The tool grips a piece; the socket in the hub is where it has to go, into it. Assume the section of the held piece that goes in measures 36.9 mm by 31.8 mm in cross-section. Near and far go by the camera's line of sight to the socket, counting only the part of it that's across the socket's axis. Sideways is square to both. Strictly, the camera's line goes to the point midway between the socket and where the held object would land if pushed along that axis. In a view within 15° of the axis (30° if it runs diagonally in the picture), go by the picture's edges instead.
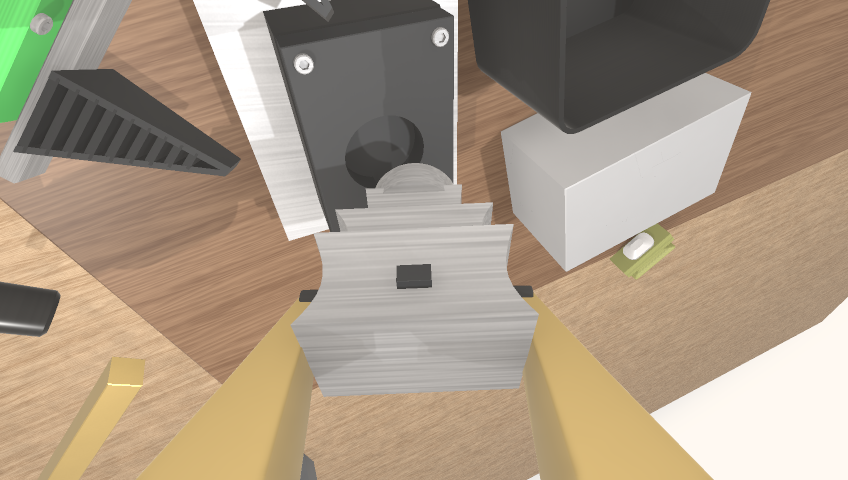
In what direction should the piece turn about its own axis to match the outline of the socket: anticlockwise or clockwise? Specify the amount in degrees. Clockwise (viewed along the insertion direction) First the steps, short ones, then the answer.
Across its leading end, its midline runs from (376, 197) to (453, 194)
Matched to the socket, that would run from (377, 198) to (453, 193)
So it's rolled about 1° clockwise
Final answer: Anticlockwise, 1°
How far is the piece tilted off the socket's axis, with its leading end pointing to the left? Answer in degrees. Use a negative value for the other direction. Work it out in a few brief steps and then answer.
Leading end at (415, 196)
50 mm back along its center line: (417, 297)
If it were straight, that would be at (474, 287)
The difference has a component of 53.3 px to the left
At about 3.28 px/mm, that's 53.3 / 3.28 = 16.2 mm
Its tail end leans asin(16.2 / 50) = 19° that way, so its leading end points to the right
Final answer: -19
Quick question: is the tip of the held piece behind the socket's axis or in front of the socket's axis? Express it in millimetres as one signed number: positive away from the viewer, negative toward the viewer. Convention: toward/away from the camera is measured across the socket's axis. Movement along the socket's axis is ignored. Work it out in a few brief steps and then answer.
Leading end at (415, 196), socket at (385, 154)
Gap along the axis ≈ 15.3 mm
Pushed straight in, it lands at (401, 175)
Its miss has a component of 26.1 px away from the viewer
Scale that way ≈ 2.02 px/mm
Offset = 26.1 / 2.02 = 12.9 mm
Final answer: 12.9
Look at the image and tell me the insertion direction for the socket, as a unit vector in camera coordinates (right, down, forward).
[-0.38, -0.63, 0.67]
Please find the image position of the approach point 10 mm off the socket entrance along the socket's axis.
(394, 167)
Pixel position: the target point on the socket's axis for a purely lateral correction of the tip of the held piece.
(398, 175)
